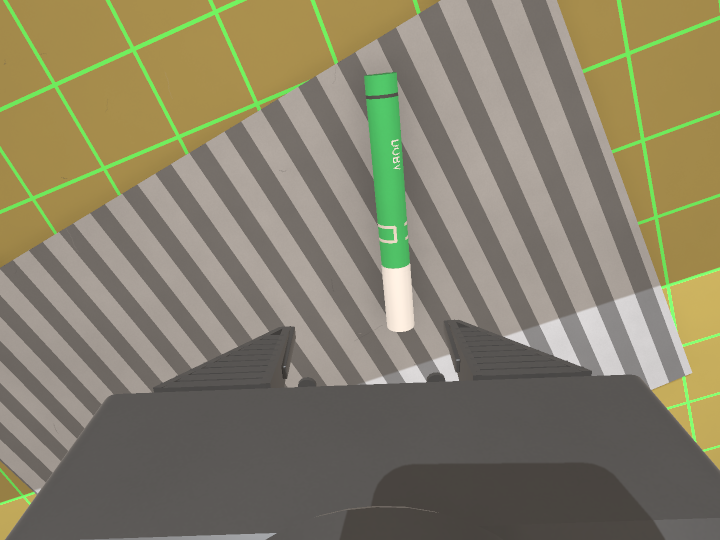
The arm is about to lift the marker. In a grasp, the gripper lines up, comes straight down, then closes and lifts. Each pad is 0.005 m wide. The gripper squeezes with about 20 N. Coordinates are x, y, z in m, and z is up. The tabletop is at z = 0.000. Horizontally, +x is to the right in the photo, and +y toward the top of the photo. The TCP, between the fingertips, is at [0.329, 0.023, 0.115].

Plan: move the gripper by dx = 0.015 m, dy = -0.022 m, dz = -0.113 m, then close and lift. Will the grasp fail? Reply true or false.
false

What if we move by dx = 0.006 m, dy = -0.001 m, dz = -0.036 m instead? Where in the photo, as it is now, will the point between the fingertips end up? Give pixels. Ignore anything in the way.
[380, 288]

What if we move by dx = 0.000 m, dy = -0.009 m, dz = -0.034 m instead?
[367, 308]

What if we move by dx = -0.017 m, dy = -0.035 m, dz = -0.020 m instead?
[326, 378]

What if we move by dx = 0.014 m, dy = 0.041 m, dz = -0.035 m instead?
[403, 191]

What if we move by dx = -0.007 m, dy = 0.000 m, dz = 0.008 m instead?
[350, 340]

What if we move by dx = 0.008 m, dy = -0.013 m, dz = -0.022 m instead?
[387, 329]

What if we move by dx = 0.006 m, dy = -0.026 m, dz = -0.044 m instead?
[380, 329]

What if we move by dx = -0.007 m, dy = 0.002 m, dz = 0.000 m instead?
[349, 323]
